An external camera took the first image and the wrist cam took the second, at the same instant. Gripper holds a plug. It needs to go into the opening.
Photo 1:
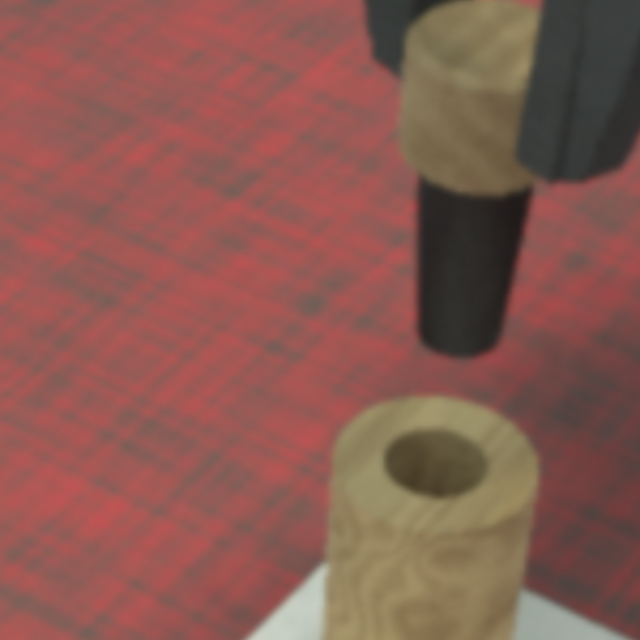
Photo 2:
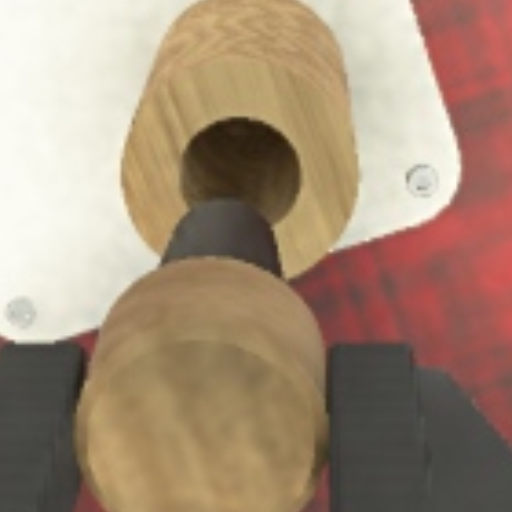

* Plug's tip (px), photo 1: (458, 332)
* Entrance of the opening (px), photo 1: (435, 462)
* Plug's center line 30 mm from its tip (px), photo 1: (484, 102)
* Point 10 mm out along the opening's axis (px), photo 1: (442, 397)
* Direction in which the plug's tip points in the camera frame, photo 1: [0.00, 0.74, 0.67]
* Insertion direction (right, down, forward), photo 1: [0.00, 0.74, 0.67]
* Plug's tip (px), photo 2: (223, 249)
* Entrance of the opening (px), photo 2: (240, 176)
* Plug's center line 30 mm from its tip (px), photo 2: (206, 394)
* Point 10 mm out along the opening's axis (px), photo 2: (236, 208)
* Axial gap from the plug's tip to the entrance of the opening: 19.8 mm
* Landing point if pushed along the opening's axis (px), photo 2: (231, 182)
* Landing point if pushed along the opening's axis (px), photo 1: (443, 464)
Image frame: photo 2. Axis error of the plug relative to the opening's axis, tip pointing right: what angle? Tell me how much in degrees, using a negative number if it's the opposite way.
0.0
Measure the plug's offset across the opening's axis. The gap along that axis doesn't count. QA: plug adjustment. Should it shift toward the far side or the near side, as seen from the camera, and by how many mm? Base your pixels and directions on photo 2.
Near side, 0.6 mm
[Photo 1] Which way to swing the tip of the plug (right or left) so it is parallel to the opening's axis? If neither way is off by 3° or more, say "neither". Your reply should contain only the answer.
neither
